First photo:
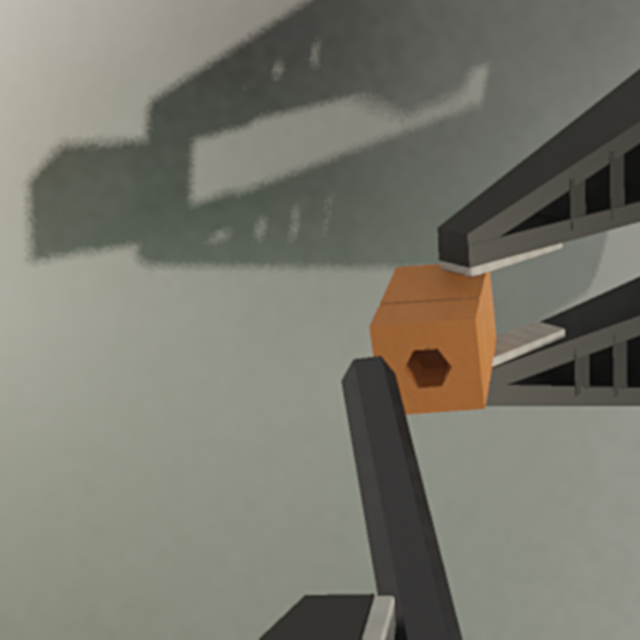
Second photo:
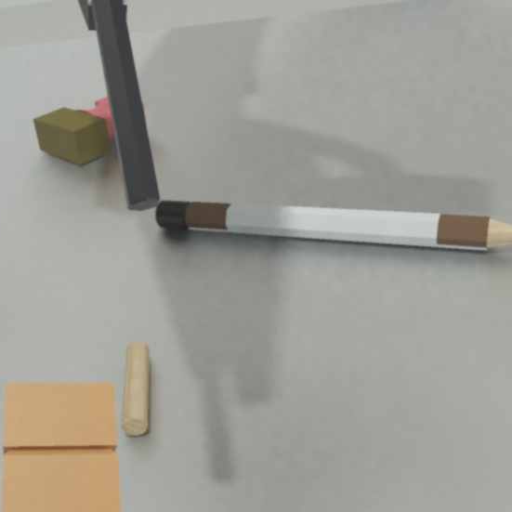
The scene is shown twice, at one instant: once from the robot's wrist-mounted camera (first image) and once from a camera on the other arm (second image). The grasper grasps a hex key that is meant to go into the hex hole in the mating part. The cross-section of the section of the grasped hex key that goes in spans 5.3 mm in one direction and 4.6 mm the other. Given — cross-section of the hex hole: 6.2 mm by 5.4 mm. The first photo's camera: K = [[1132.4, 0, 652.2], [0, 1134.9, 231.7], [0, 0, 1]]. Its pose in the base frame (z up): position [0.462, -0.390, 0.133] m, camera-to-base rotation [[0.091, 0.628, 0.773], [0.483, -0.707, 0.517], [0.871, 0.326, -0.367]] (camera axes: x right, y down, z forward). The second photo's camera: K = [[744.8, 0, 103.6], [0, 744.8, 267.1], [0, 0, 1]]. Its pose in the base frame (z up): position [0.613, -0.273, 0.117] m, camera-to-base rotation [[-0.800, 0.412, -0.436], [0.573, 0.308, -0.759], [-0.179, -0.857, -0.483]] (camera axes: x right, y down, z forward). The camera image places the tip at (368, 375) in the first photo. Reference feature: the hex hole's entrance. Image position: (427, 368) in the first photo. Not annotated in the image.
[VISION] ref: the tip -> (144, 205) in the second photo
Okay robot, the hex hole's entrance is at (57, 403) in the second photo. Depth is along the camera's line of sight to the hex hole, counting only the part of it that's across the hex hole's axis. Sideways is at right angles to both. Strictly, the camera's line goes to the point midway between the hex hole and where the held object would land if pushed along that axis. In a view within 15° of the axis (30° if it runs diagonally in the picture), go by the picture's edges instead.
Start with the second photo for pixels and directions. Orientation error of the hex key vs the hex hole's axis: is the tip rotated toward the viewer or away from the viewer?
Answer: Away
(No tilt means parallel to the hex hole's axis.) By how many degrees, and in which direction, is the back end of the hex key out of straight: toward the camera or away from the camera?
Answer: 16°, toward the camera
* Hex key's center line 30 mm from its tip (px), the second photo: (111, 27)
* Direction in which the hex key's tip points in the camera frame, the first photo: [-0.32, -0.41, 0.85]
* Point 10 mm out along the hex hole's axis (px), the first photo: (417, 402)
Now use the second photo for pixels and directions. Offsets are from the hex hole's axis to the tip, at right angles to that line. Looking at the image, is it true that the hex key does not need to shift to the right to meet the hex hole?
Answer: Yes
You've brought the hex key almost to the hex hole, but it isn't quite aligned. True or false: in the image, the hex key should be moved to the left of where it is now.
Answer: True
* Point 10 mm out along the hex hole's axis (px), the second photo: (56, 329)
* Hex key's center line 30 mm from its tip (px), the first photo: (410, 575)
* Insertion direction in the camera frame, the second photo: [0.04, 0.86, -0.50]
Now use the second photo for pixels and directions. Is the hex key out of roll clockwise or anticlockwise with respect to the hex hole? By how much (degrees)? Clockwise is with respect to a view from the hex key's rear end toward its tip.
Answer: Clockwise, 4 degrees
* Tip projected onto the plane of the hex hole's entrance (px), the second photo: (161, 404)
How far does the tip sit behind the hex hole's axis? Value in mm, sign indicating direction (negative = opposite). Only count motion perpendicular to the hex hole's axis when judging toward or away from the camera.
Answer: 2
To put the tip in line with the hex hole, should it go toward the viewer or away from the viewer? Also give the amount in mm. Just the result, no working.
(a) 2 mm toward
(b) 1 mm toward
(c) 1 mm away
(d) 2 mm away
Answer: a
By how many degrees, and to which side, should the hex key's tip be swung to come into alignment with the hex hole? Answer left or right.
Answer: 6 degrees, left
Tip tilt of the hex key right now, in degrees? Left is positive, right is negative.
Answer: -6°
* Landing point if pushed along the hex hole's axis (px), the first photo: (410, 272)
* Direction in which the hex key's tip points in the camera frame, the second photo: [0.16, 0.96, -0.25]
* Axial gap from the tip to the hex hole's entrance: 31 mm
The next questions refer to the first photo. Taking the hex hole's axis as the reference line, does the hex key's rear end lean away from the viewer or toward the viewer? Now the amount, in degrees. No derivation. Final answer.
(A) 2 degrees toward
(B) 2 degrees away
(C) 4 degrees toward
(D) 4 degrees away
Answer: B
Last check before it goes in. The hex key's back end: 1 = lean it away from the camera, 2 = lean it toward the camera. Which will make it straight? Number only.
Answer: 2
